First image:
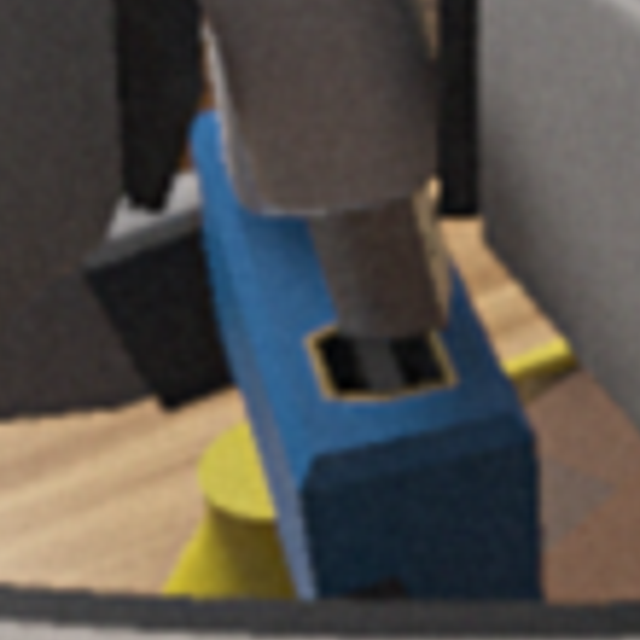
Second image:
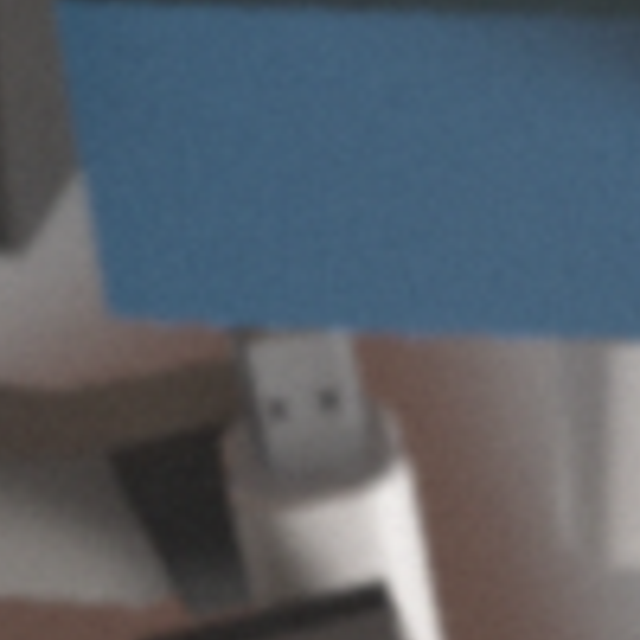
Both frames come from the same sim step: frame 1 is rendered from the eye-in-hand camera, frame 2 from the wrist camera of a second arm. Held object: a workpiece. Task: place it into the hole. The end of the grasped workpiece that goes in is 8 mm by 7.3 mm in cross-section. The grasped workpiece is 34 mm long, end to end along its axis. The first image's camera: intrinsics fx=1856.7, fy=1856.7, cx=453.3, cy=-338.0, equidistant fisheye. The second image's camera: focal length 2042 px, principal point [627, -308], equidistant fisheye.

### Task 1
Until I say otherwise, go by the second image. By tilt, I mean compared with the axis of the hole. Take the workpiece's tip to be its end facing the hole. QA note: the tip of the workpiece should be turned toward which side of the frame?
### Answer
Right
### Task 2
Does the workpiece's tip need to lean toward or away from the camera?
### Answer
It needs to lean toward the camera.
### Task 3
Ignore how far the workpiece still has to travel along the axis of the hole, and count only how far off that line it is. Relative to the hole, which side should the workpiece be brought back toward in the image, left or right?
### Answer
Right
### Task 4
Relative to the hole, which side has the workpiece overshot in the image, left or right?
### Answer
Left
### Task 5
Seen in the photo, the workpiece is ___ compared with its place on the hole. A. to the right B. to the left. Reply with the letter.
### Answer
B
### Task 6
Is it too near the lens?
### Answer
No
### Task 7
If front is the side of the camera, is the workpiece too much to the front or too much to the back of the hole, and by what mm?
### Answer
Too much to the back, 1.8 mm.
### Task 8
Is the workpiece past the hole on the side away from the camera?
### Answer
Yes
